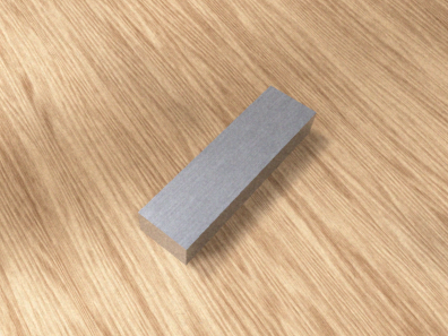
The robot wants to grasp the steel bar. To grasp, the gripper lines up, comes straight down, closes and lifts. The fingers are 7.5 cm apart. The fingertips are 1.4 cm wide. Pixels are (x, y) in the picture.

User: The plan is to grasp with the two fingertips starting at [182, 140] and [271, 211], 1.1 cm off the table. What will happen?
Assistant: It's held firmly, and lifts cleanly.
